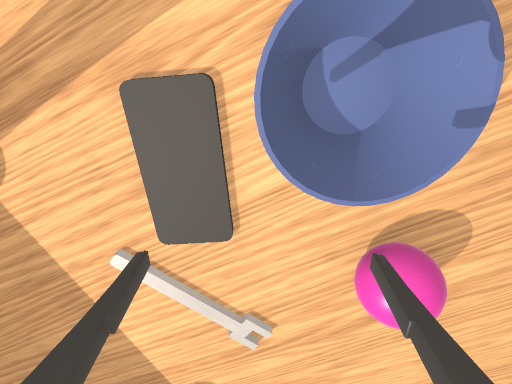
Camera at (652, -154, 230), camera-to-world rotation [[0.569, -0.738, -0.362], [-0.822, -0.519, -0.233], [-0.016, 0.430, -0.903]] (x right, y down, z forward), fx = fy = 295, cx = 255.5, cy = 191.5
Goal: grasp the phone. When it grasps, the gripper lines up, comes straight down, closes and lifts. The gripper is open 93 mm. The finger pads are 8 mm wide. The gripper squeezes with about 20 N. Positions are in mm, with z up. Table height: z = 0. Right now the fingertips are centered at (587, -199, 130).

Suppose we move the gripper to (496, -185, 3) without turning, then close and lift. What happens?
It's held firmly, and lifts cleanly.
